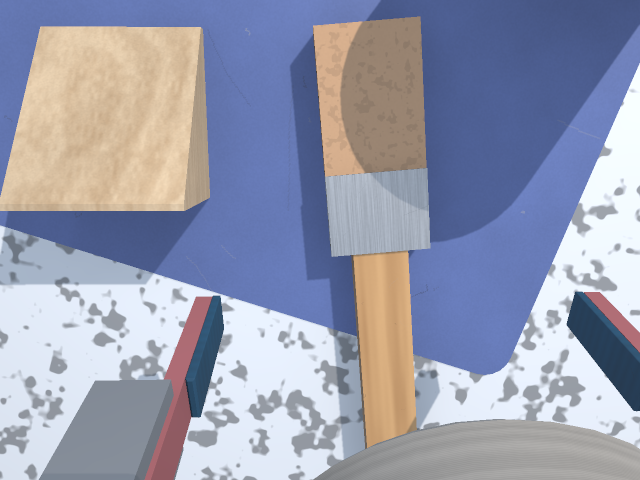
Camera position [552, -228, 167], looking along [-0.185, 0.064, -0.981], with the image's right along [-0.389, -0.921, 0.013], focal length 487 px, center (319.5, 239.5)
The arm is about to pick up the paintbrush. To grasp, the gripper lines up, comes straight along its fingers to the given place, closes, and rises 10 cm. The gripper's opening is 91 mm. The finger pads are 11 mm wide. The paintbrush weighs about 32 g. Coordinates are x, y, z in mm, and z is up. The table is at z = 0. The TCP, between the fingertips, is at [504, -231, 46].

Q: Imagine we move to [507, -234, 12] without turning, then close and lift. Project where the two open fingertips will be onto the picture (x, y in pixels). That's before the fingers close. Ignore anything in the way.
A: [246, 266] and [522, 263]

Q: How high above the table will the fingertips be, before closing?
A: 12 mm

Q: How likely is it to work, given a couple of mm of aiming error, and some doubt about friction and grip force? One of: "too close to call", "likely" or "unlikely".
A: too close to call

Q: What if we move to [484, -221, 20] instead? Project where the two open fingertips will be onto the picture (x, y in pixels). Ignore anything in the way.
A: [237, 349] and [518, 346]

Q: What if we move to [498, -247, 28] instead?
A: [291, 290] and [595, 287]

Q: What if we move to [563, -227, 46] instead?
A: [101, 105] and [481, 103]

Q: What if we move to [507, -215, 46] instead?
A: [164, 326] and [510, 322]

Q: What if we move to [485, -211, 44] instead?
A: [189, 398] and [518, 394]
